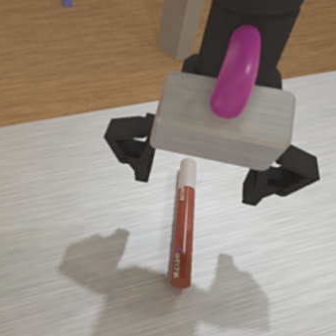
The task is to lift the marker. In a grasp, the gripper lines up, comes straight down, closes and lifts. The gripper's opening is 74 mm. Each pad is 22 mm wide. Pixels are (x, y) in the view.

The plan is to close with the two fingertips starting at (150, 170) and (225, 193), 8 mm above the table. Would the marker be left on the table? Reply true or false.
false
